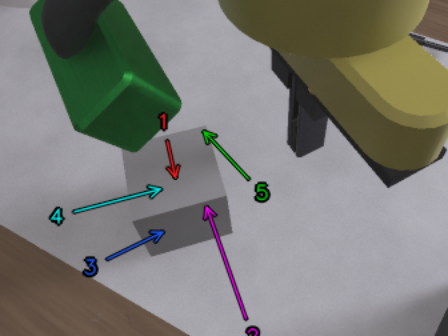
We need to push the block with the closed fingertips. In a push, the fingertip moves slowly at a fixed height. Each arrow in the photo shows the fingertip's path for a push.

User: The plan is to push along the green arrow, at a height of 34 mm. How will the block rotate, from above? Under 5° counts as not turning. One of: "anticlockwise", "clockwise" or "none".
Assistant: anticlockwise
